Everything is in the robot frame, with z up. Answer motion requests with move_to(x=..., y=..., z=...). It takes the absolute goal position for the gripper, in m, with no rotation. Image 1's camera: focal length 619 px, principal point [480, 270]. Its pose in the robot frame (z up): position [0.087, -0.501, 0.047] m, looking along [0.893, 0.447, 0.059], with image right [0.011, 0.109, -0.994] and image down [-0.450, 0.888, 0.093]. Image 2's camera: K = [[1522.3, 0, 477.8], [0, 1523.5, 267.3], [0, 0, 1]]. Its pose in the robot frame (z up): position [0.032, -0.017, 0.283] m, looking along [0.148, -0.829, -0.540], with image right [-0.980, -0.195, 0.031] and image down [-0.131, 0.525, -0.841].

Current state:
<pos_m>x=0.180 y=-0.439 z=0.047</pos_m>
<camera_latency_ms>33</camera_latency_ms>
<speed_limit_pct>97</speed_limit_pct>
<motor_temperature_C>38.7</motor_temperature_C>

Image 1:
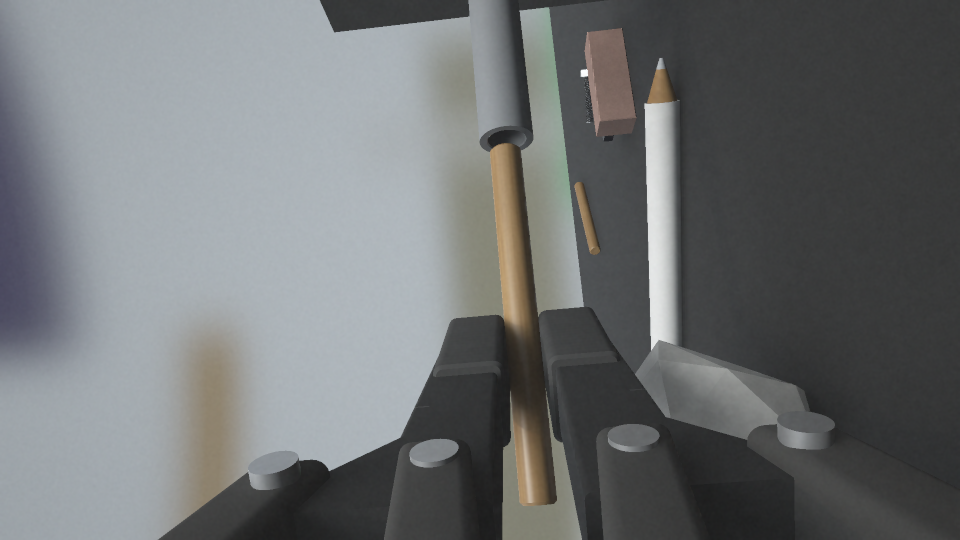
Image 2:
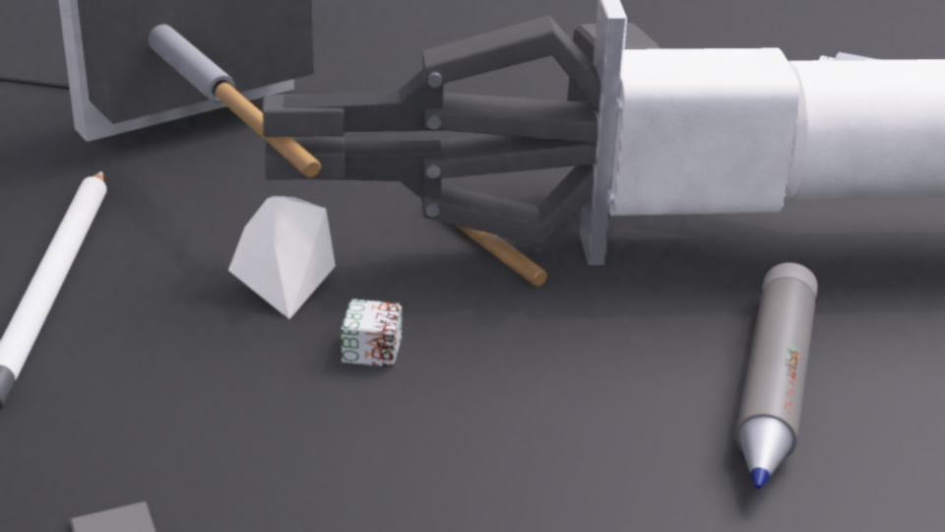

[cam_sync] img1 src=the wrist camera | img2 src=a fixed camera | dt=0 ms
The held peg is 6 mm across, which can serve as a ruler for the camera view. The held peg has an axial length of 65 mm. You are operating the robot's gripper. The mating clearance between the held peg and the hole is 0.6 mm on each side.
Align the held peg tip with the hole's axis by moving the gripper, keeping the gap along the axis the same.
move_to(x=0.180, y=-0.439, z=0.047)
